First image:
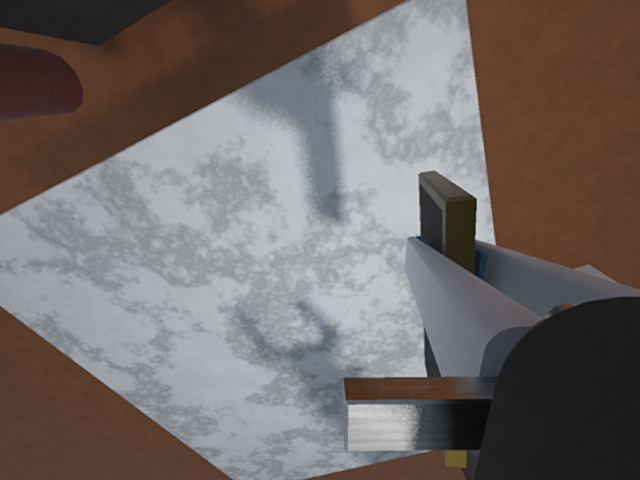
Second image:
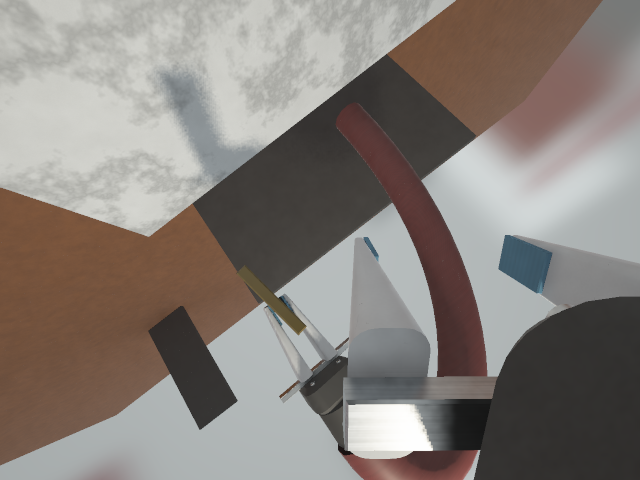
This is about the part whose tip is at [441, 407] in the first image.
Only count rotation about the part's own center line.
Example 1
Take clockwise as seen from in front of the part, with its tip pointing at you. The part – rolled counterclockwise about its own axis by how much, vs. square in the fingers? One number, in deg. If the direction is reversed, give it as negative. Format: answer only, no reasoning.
11
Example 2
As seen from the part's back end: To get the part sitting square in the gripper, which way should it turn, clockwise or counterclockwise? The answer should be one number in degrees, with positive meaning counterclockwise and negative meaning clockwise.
11
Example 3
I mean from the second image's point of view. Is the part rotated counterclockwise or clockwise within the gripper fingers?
counterclockwise
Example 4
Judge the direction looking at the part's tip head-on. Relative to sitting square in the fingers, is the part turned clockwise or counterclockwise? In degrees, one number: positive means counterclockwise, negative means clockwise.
11
